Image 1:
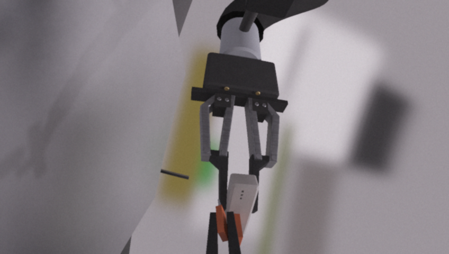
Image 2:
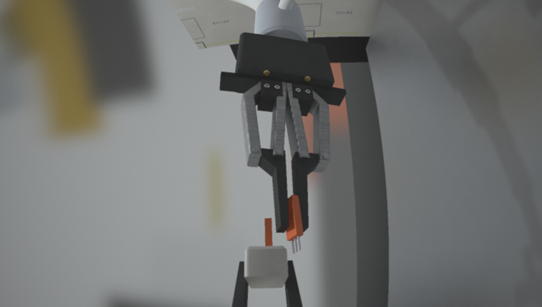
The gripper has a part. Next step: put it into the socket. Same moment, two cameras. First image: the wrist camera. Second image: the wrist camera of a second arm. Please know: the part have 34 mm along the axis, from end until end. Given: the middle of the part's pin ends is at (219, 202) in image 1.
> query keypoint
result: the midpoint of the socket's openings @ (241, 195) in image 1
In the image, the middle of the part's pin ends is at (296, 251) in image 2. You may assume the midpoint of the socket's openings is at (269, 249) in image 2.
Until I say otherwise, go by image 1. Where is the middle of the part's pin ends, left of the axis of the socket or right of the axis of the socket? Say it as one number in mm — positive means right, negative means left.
-17.3
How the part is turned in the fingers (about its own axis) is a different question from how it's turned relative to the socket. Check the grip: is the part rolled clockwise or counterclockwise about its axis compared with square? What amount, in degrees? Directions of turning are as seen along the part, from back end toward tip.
Can't tell exactly from this view: probably between 11° clockwise and 18° counterclockwise. I'd look again from closer, or from another side.
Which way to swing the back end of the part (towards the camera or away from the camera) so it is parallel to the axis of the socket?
towards
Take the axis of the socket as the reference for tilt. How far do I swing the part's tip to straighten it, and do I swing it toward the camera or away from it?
3°, away from the camera
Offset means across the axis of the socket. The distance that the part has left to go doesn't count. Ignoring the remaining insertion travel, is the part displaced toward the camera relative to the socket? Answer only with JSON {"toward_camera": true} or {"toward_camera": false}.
{"toward_camera": false}
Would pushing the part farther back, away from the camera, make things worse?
Yes
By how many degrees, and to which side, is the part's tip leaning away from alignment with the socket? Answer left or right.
2 degrees, left
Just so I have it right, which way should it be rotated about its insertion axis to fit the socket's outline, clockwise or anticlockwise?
Clockwise
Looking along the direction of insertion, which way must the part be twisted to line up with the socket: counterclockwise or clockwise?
clockwise
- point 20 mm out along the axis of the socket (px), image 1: (244, 213)
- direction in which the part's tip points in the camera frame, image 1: [-0.08, -0.42, 0.90]
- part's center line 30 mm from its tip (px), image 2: (291, 204)
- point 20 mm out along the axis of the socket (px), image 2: (268, 214)
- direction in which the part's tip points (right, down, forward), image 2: [0.07, 0.81, -0.58]
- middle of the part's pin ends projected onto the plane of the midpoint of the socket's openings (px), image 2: (296, 252)
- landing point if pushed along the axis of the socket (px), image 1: (219, 202)
